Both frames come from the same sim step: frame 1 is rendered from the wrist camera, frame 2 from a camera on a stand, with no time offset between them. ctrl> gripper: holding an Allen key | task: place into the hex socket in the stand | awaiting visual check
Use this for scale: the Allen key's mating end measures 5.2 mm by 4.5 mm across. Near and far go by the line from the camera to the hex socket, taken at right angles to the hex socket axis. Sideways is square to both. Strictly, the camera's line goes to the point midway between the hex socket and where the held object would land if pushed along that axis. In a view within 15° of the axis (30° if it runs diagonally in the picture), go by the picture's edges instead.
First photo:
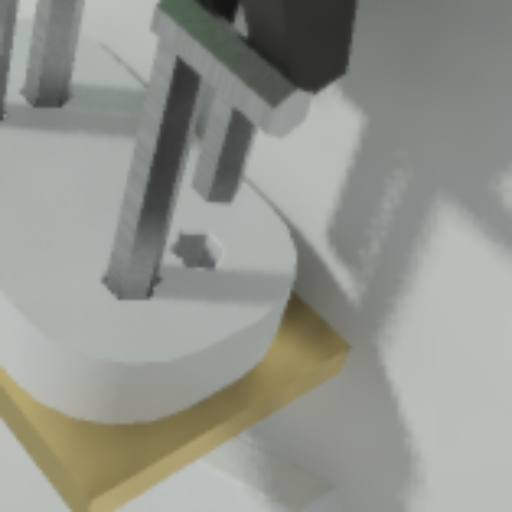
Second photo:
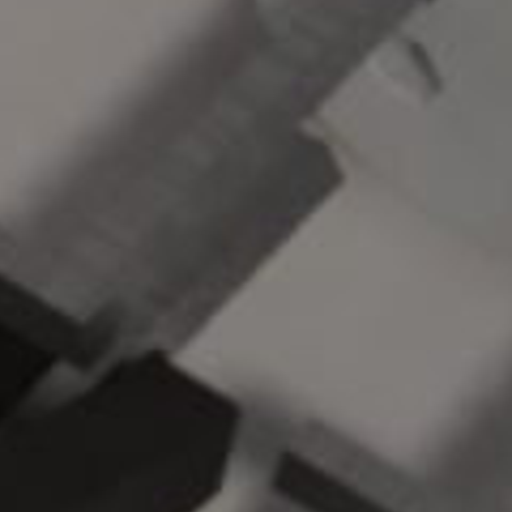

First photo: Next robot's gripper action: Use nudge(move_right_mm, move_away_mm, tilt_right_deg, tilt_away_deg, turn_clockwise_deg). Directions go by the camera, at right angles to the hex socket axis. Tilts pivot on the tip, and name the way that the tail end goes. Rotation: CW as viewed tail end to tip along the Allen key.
nudge(0.0, 0.0, 0, 0, 0)

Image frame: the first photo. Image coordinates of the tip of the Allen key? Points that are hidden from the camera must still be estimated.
(215, 190)

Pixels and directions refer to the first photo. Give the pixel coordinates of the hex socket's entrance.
(198, 249)

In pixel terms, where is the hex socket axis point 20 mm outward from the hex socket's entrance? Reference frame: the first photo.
(239, 100)

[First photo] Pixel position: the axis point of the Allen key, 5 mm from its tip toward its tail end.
(225, 152)

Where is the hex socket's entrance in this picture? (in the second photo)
(400, 64)

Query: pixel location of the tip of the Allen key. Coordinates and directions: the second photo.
(312, 154)

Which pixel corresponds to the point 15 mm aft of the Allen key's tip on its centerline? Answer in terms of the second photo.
(151, 321)

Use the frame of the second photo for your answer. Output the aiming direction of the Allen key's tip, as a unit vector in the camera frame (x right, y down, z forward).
[0.58, -0.68, 0.45]

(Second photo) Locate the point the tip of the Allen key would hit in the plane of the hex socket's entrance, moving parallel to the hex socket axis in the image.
(400, 64)

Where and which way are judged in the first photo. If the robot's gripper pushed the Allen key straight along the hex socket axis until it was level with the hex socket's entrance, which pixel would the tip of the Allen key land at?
(198, 249)

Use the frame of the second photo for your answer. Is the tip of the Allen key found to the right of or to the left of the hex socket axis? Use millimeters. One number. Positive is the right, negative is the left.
0

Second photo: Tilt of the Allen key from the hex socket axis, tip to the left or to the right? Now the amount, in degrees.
0°
